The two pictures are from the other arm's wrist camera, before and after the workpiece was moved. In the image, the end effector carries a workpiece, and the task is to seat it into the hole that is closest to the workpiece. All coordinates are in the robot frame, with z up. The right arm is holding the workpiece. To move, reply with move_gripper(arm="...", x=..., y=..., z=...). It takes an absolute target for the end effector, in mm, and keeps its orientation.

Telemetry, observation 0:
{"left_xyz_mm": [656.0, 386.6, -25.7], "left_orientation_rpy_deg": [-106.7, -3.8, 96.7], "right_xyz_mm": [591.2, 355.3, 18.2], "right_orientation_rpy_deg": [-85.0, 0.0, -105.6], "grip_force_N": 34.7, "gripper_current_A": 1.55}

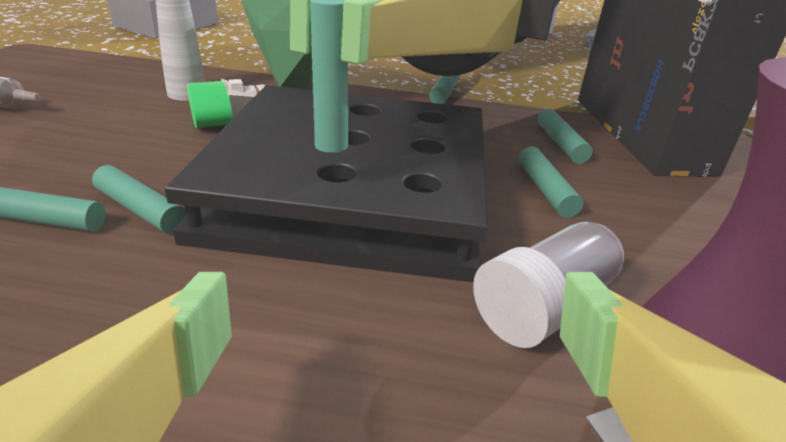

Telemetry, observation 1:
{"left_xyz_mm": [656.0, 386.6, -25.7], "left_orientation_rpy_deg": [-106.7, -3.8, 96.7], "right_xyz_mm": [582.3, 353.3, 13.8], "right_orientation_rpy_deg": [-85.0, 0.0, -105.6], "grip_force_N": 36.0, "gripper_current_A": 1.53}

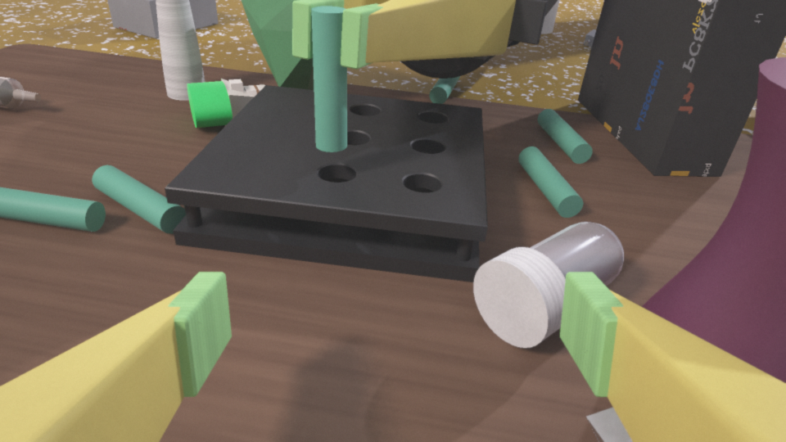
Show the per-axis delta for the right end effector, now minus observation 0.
[-8.9, -2.0, -4.4]
